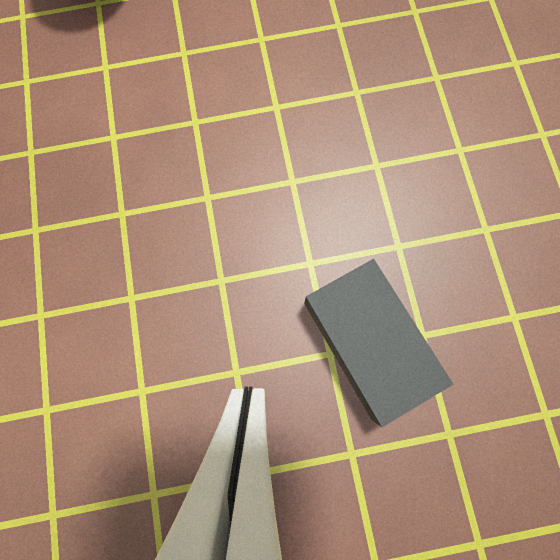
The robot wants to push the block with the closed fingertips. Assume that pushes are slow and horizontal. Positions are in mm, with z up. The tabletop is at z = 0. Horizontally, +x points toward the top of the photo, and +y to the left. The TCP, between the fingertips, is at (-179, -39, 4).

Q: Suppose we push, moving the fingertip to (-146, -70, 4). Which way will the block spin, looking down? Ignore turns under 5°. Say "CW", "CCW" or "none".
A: CW

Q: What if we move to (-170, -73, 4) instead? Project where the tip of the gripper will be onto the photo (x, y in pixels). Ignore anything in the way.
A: (381, 376)
